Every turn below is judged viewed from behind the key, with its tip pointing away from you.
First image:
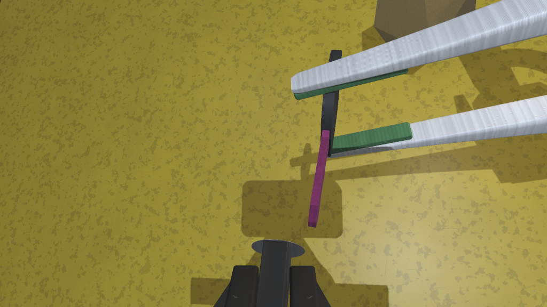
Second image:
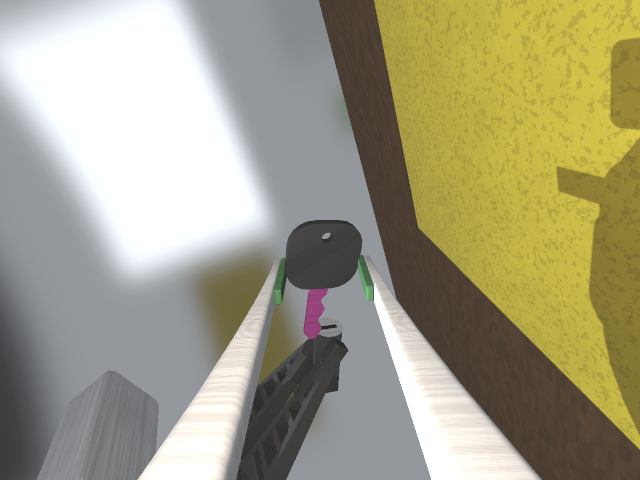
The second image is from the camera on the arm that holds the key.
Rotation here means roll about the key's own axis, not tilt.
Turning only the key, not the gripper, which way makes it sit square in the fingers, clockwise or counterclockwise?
Clockwise
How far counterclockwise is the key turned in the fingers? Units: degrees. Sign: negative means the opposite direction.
14
